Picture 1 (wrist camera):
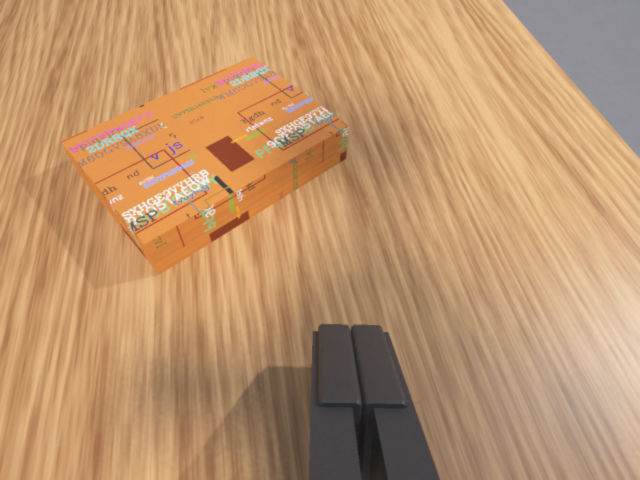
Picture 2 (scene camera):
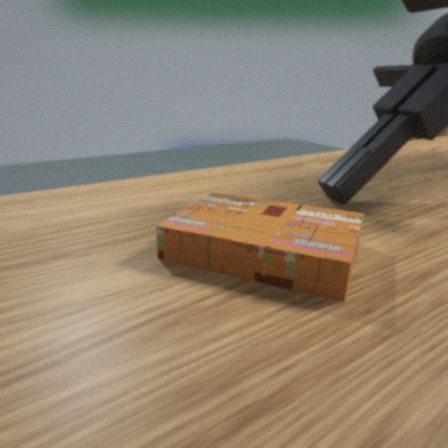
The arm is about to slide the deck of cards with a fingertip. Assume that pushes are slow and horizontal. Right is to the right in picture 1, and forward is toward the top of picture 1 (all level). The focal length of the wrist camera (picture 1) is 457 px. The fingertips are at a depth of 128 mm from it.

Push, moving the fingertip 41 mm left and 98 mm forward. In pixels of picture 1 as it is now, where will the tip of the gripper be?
[239, 124]

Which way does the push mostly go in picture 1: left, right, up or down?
up

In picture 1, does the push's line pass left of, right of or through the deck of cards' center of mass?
Right of it

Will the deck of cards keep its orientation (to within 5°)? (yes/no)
no
